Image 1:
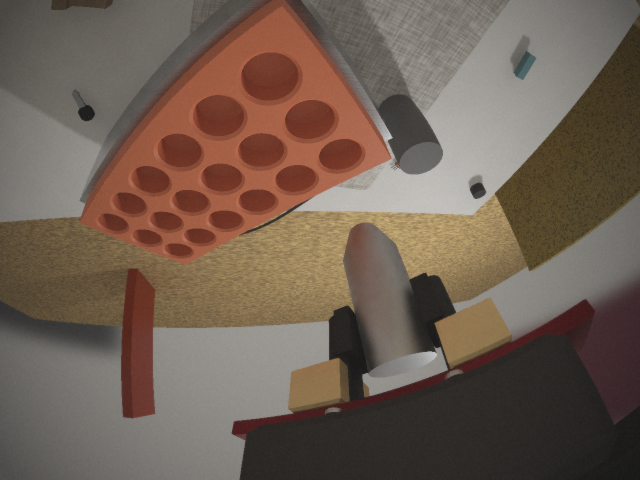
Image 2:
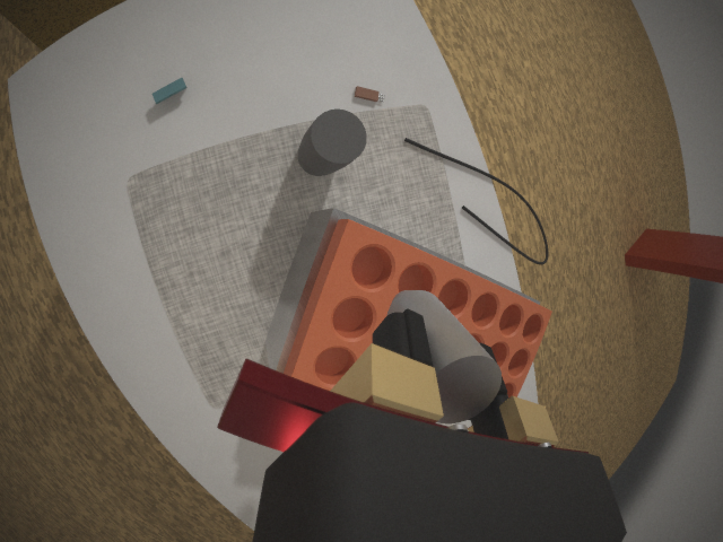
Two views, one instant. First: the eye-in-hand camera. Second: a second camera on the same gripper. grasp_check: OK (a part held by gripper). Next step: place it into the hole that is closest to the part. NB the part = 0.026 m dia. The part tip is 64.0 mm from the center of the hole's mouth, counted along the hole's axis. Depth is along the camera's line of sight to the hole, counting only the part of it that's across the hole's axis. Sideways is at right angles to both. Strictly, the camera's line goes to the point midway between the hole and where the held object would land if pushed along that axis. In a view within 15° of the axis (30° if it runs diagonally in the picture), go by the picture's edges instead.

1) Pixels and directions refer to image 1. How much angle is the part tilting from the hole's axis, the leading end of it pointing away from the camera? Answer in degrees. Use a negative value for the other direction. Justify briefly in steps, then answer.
If it were straight, the part would be seen about 62° from end-on
It's seen about 48° from end-on
Its tail end leans 62 - 48 = 14° closer to the camera, so its leading end points farther from the camera
Answer: 14

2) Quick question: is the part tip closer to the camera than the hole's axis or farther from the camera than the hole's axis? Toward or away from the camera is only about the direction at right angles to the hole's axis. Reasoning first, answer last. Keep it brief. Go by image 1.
Image 1: leading end at (362, 232), hole at (341, 157)
Image 2: leading end at (406, 304), hole at (373, 268)
Let g be the gap along the axis, d the offset away from image 1's camera, and s the offset to the right in image 1
s ≈ 1.2 mm
In image 1 it looks 38.5 mm out along the axis: 0.72 g + 0.69 d = 38.5
In image 2 it looks 10.5 mm across the axis (down is positive): -0.95 d - 0.31 s = 10.5
Solving: g = 64.4 mm, d = -11.4 mm
Answer: closer
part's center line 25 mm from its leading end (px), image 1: (375, 273)
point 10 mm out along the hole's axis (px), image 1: (344, 168)
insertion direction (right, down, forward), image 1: [-0.14, -0.87, 0.47]
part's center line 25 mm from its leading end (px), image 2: (421, 327)
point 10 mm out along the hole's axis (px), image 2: (379, 270)
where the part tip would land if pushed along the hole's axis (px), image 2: (361, 280)
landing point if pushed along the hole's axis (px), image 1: (339, 144)
